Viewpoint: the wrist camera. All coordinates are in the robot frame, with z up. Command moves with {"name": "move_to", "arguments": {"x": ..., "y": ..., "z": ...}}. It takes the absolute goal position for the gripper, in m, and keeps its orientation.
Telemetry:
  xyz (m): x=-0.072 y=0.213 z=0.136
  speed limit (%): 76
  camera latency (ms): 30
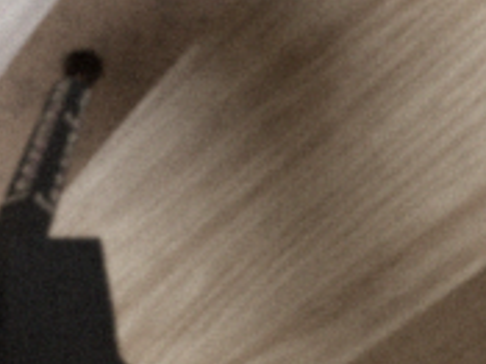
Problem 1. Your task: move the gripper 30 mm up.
{"name": "move_to", "arguments": {"x": -0.072, "y": 0.213, "z": 0.166}}
